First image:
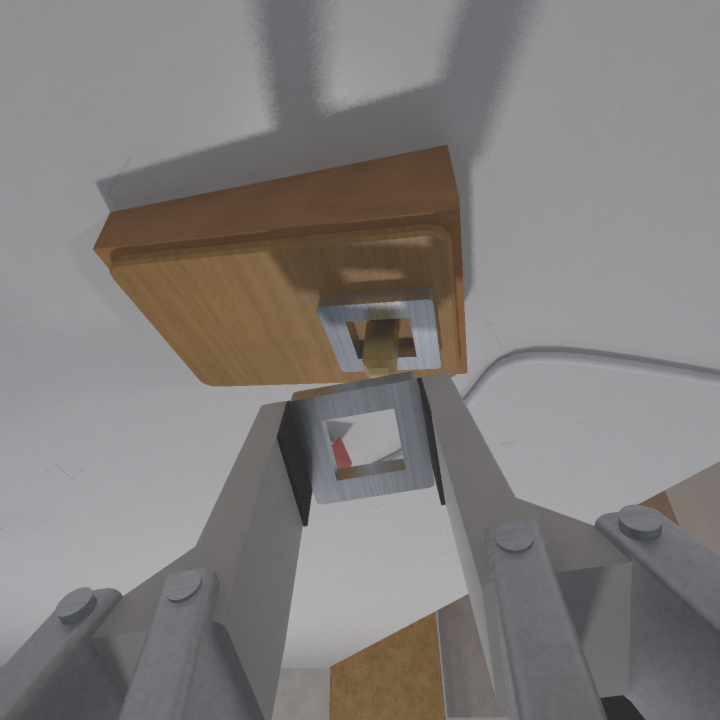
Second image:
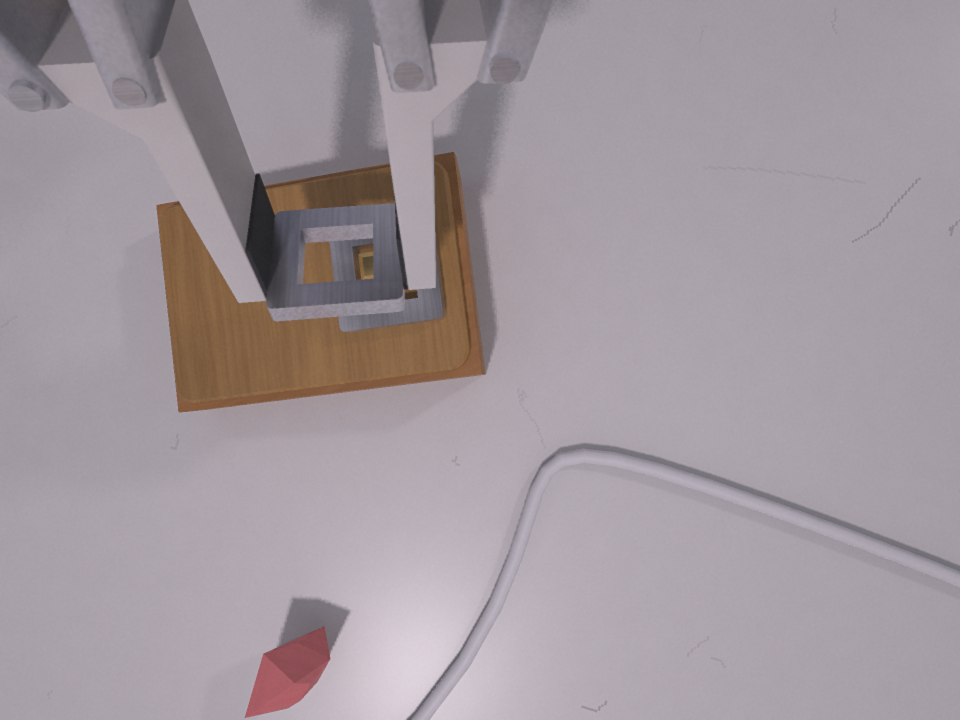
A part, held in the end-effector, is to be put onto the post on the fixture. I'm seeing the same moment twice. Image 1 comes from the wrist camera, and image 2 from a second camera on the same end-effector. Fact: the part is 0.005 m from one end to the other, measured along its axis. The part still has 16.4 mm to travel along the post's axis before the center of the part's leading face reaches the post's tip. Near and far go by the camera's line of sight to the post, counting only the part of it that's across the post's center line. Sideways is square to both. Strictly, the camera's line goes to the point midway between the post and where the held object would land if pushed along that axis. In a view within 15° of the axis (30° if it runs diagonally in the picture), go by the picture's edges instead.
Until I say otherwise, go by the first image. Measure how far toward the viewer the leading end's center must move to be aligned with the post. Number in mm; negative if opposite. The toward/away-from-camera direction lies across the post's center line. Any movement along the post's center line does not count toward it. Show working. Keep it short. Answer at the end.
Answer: The first image: leading end at (364, 434), post at (379, 373)
The second image: leading end at (340, 266), post at (372, 265)
Let g be the gap along the axis, d the offset away from the first image's camera, and s the offset to the right in the first image
s ≈ -2.4 mm
In the first image it looks 15.5 mm out along the axis: 0.83 g + 0.55 d + 0.01 s = 15.5
In the second image it looks 4.0 mm across the axis (down is positive): 0.92 d - 0.38 s = 4.0
Solving: g = 16.5 mm, d = 3.4 mm
Final answer: 3.4
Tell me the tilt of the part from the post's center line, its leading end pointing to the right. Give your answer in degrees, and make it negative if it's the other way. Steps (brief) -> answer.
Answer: Leading end at (364, 434)
10 mm back along its center line: (364, 458)
If it were straight, that would be at (360, 473)
The difference has a component of 3.0 px to the right
At about 4.29 px/mm, that's 3.0 / 4.29 = 0.7 mm
Its rear end leans asin(0.7 / 10) = 4° that way, so its leading end points to the left
Final answer: -4
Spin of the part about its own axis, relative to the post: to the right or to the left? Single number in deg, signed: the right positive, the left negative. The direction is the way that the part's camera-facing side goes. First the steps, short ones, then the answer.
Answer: Across its leading end, its midline runs from (305, 444) to (424, 424)
Matched to the post, that would run from (305, 444) to (424, 425)
So it's rolled about 1° to the left
Final answer: -1
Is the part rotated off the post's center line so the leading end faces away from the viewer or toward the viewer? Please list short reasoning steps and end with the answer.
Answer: If it were straight, the part would be seen about 64° from end-on
It's seen about 32° from end-on
Its rear end leans 64 - 32 = 32° toward the viewer, so its leading end points away from the viewer
Final answer: Away
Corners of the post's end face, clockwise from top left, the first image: (368, 368), (387, 367), (390, 378), (371, 379)
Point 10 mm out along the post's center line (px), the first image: (376, 406)
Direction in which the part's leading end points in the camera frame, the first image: [0.00, -0.38, 0.92]
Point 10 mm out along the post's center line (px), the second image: (359, 258)
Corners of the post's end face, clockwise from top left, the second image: (362, 257), (380, 254), (382, 273), (364, 276)
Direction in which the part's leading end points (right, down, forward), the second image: [0.00, 0.54, 0.84]
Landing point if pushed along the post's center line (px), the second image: (362, 277)
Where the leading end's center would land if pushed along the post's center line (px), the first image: (369, 379)
